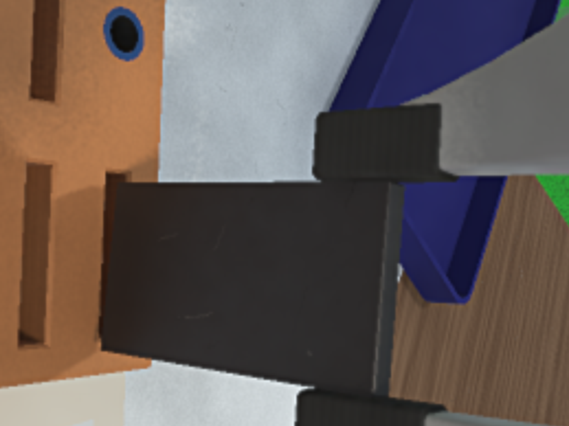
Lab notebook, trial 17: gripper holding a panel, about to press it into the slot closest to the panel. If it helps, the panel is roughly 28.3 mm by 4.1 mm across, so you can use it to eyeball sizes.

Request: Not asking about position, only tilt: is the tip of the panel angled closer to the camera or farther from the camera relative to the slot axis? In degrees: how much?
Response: 1 degree farther
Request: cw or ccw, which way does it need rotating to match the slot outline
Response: ccw
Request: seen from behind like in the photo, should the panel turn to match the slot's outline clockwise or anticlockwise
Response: anticlockwise
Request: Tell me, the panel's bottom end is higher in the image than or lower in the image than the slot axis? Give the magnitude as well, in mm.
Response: 2 mm lower
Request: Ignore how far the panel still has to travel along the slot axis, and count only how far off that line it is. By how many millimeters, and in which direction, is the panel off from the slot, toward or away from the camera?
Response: 3 mm toward the camera
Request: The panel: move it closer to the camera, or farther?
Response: Farther
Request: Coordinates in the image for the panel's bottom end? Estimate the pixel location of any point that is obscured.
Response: (117, 266)
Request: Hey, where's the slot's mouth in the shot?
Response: (115, 255)
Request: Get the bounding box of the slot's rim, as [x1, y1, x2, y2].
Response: [100, 171, 129, 339]
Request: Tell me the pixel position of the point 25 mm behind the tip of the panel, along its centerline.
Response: (227, 275)
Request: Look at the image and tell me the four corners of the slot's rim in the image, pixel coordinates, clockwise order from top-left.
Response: (107, 171), (129, 174), (122, 337), (100, 339)
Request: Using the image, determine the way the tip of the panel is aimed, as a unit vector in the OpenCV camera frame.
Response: [-0.81, -0.02, 0.58]
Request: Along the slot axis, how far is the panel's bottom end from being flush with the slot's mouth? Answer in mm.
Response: 4 mm
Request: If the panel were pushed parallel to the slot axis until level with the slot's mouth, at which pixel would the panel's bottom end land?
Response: (101, 265)
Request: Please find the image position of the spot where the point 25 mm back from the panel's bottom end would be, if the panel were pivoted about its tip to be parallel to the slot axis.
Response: (229, 272)
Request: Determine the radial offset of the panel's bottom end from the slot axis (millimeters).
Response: 3
